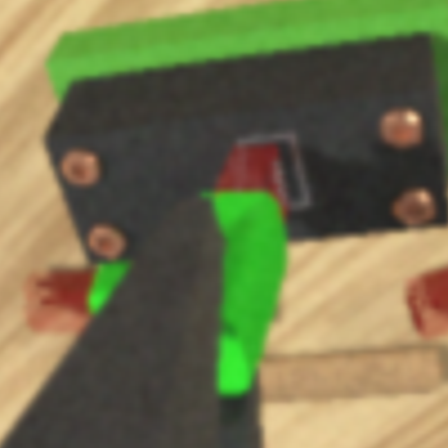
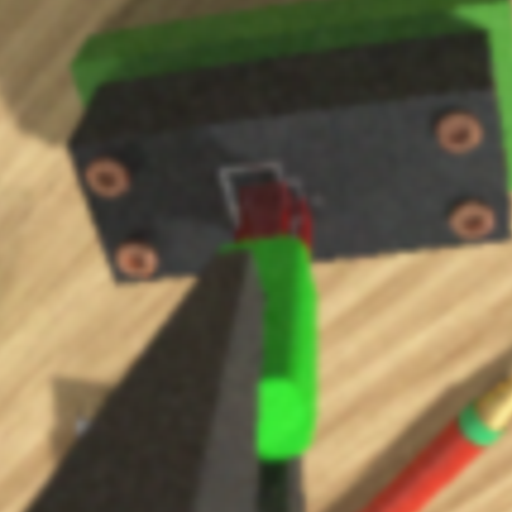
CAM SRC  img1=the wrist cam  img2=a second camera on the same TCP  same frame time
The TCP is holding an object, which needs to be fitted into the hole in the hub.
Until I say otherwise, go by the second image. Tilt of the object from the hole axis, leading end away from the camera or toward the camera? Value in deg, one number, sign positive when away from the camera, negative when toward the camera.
0

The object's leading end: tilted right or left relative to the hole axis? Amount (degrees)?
5 degrees left

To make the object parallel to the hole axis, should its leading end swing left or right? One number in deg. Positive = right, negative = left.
5

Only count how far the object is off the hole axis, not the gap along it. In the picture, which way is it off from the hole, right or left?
right

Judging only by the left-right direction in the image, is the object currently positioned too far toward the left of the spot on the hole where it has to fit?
No

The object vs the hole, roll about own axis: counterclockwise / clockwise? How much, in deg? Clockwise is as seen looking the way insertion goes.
1 degree clockwise

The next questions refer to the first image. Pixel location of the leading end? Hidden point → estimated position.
(261, 175)

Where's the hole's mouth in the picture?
(274, 173)

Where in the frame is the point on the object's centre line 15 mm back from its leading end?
(242, 231)

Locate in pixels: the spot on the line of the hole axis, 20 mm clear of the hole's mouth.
(261, 252)

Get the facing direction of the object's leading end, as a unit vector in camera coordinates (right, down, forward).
[0.10, -0.54, 0.83]

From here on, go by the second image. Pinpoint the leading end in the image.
(271, 215)

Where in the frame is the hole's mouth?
(260, 205)

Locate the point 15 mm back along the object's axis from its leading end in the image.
(266, 279)

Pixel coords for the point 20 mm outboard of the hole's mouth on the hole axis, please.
(240, 288)

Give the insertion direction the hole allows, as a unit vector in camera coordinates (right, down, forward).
[0.02, -0.57, 0.82]

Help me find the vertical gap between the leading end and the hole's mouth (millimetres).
1.6

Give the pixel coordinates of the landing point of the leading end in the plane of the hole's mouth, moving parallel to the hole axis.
(272, 208)

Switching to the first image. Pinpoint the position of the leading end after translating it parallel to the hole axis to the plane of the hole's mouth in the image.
(263, 170)
